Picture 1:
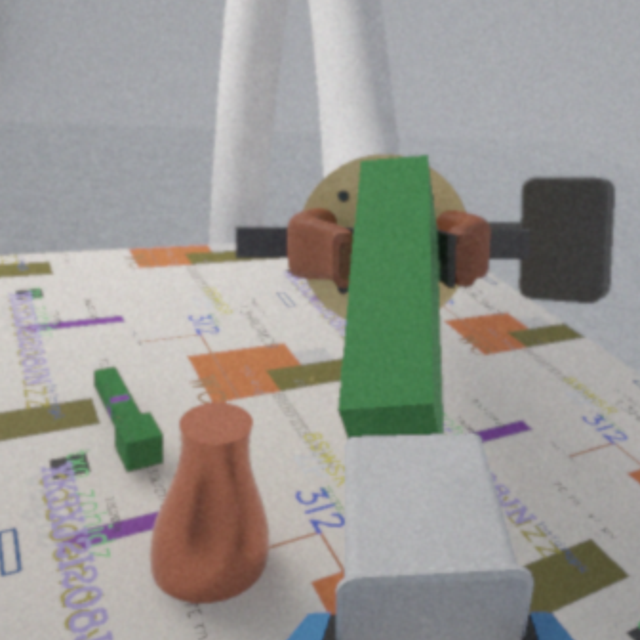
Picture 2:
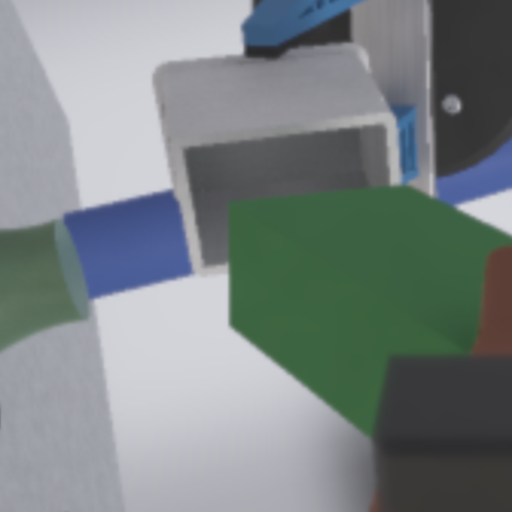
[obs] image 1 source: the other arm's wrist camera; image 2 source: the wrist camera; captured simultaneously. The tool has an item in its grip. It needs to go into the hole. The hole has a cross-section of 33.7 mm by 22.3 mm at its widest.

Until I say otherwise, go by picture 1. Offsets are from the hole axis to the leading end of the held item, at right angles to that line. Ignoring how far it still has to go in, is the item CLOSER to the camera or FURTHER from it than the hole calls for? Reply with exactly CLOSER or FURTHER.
CLOSER
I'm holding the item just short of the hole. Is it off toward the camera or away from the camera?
It's off toward the camera.
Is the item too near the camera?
Yes
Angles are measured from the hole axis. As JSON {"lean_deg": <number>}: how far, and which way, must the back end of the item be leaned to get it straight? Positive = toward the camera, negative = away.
{"lean_deg": -20}
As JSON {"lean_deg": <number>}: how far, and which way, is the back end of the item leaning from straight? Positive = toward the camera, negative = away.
{"lean_deg": 20}
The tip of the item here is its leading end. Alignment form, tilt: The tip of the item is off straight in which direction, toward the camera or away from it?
The tip is off straight by 20° away from the camera.
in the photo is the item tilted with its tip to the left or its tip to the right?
left
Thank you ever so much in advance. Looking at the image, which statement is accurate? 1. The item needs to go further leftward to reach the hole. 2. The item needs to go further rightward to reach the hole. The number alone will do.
2
